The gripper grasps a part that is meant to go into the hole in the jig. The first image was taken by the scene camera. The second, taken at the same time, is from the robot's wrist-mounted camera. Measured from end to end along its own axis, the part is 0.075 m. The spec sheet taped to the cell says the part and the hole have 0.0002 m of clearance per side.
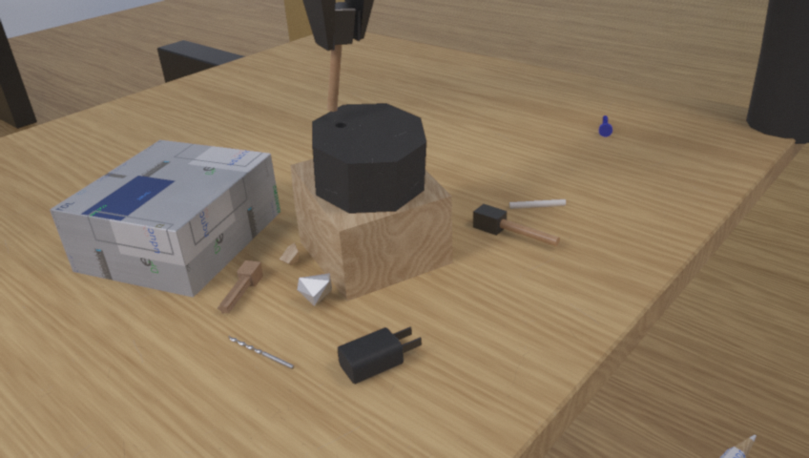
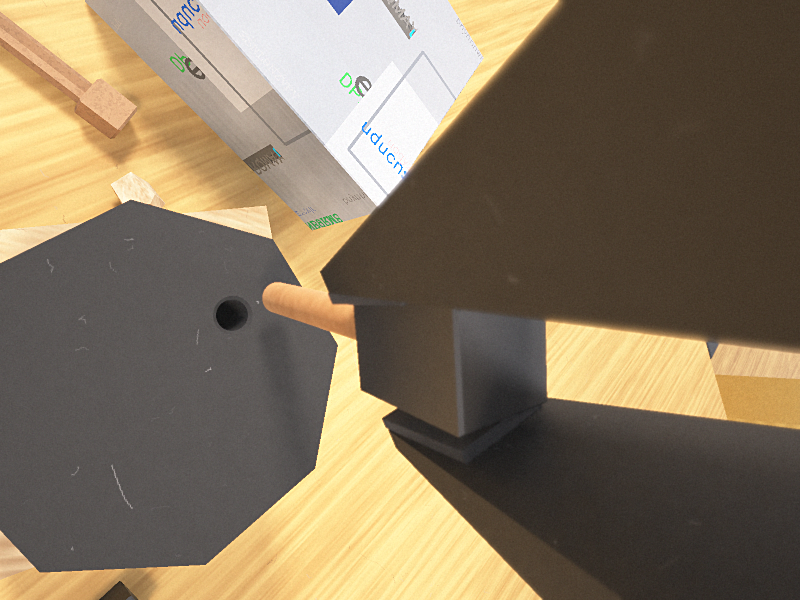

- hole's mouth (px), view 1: (341, 124)
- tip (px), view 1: (332, 109)
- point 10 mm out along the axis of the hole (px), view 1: (340, 112)
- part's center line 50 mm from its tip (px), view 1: (336, 42)
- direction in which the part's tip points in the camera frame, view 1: [-0.12, 0.82, 0.55]
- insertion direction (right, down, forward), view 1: [-0.02, 0.77, 0.64]
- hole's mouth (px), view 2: (233, 315)
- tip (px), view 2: (277, 297)
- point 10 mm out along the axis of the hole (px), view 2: (244, 315)
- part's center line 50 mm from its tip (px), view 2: (394, 329)
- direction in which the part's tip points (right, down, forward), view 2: [-0.57, -0.11, 0.81]
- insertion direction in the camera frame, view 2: [-0.53, 0.02, 0.85]
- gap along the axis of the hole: 8.6 mm
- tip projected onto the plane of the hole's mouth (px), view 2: (266, 298)
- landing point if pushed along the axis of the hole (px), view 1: (332, 119)
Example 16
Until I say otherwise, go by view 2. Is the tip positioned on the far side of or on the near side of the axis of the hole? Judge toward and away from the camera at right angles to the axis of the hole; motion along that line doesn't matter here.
far side
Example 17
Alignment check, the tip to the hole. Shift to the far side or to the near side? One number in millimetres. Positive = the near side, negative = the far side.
8.4
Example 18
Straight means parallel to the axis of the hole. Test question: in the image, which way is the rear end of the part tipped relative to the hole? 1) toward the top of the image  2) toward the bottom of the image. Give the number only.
2
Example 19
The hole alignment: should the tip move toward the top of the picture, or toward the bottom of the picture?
down
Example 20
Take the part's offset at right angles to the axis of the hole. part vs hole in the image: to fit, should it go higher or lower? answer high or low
low
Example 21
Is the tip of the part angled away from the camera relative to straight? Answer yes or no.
no
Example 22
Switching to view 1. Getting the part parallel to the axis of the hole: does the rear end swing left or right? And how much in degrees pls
left, 6.3°
